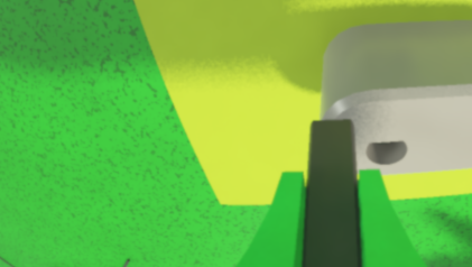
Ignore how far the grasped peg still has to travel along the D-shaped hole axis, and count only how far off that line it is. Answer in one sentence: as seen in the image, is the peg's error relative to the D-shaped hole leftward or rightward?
Its error is leftward.
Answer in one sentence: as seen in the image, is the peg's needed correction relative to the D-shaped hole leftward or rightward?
Its needed correction is rightward.
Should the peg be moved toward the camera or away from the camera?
away from the camera
